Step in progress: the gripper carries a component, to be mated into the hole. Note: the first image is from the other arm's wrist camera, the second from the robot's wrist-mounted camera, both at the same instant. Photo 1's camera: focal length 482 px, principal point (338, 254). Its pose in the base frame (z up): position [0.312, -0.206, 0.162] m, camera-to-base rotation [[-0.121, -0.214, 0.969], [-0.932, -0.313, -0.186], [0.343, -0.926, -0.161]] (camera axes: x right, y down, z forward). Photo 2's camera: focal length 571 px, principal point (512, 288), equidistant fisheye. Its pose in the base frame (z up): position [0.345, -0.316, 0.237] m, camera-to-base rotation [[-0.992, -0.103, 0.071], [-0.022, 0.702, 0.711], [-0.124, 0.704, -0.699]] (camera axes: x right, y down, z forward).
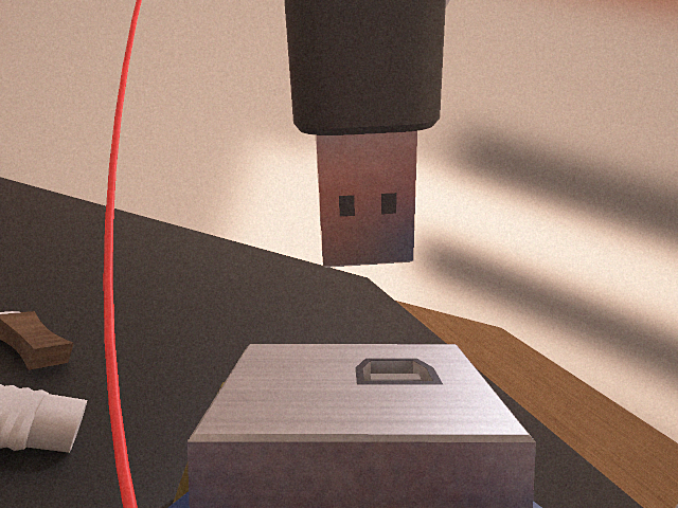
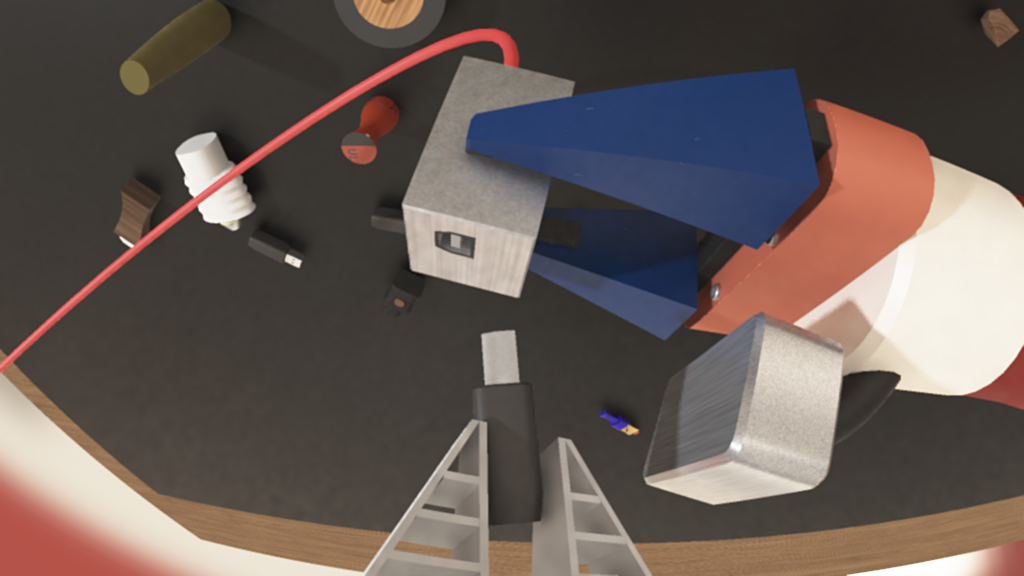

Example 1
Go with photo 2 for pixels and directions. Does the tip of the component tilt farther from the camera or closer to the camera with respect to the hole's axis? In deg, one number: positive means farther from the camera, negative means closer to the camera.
-1
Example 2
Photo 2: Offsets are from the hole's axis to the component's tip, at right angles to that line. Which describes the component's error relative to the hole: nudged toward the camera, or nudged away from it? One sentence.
It's nudged away from the camera.
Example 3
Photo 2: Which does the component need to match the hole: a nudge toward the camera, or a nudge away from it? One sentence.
It needs a nudge toward the camera.
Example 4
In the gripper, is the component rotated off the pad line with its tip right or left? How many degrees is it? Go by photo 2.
Left, 13 degrees
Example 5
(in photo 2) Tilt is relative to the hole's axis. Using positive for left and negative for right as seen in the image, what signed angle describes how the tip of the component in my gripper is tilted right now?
18°
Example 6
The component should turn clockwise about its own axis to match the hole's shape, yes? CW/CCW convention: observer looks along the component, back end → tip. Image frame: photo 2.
Yes
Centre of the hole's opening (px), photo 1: (395, 370)
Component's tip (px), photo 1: (363, 249)
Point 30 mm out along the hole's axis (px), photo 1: (398, 134)
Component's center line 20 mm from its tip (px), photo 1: (360, 15)
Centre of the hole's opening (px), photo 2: (454, 243)
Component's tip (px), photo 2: (497, 336)
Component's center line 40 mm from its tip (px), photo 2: (512, 516)
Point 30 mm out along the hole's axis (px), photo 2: (416, 365)
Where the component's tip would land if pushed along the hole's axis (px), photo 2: (515, 269)
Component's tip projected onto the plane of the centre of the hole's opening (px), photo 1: (362, 423)
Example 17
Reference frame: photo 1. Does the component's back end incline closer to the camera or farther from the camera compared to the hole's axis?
Closer
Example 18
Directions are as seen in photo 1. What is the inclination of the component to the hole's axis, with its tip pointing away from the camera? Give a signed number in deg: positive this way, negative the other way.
18
